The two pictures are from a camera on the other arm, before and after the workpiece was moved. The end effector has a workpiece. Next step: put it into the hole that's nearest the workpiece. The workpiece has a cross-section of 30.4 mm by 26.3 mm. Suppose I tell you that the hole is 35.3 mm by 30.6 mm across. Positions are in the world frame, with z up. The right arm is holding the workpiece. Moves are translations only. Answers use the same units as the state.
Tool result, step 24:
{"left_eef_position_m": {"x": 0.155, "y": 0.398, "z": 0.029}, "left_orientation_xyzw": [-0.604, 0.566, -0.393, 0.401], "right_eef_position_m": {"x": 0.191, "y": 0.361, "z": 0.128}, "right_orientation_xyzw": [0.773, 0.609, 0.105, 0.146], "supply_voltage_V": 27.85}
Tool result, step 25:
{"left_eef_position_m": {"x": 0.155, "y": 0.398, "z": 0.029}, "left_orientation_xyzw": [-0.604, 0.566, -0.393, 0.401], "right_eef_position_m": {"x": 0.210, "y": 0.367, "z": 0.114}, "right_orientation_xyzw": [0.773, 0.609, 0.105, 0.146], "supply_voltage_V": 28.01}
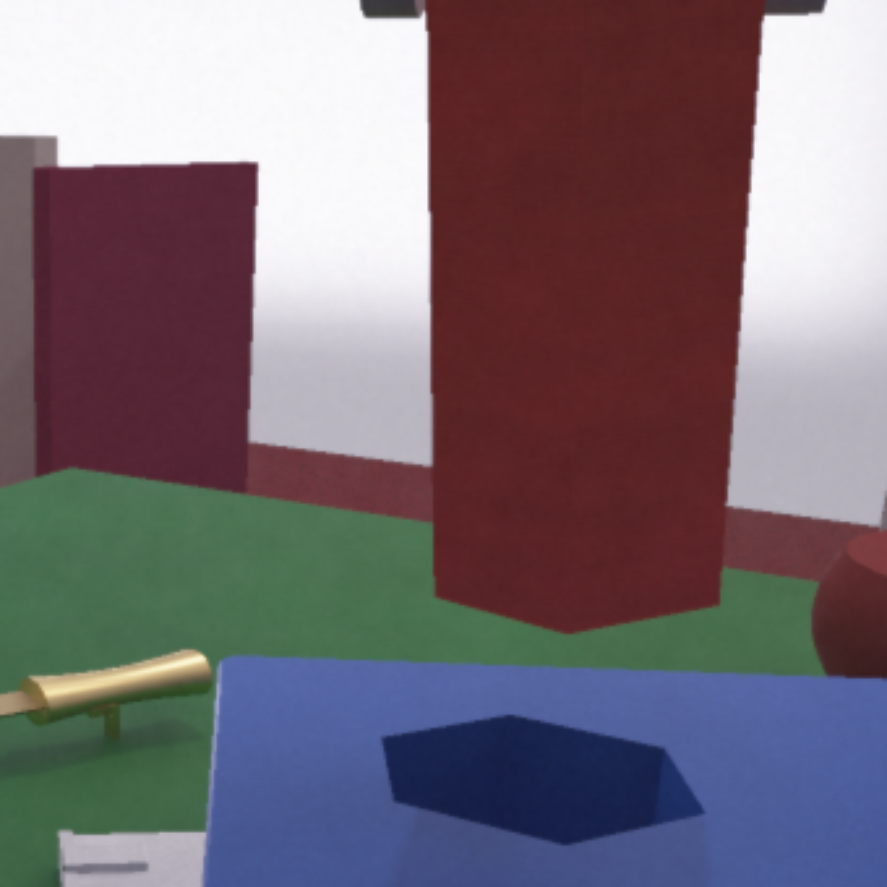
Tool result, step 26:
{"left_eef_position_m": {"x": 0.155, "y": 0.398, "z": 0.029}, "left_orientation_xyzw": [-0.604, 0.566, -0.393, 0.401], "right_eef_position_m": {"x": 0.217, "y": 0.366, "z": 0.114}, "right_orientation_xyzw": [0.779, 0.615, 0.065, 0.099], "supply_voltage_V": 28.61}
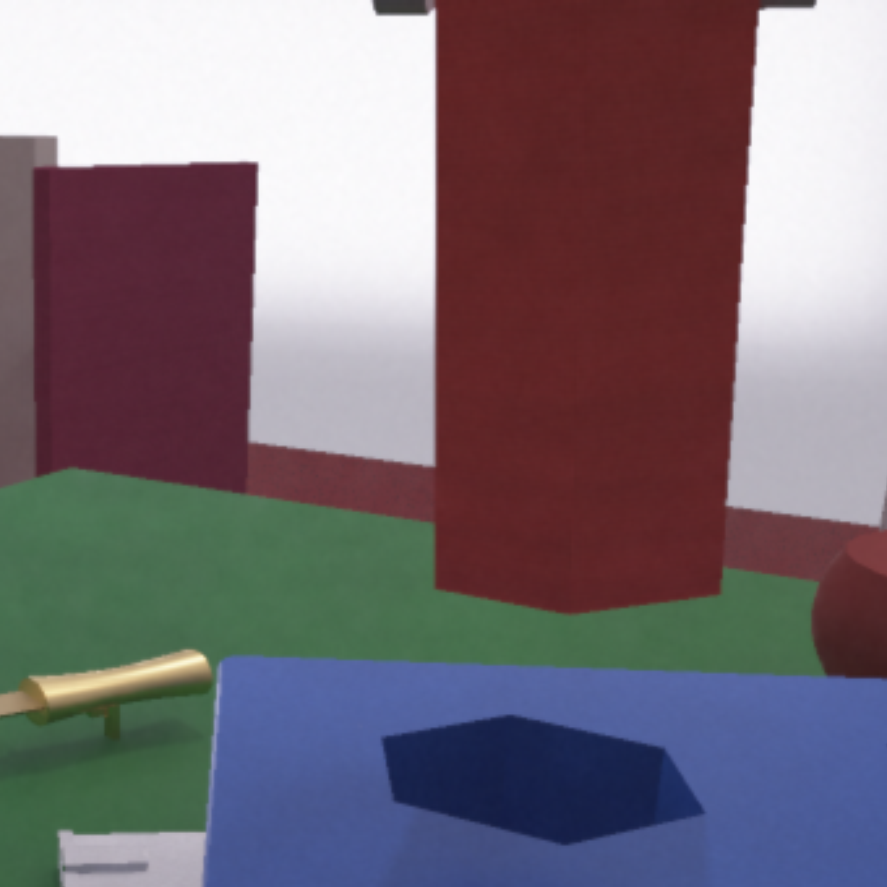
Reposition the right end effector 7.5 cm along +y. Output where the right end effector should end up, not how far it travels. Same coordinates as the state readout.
{"x": 0.217, "y": 0.441, "z": 0.114}
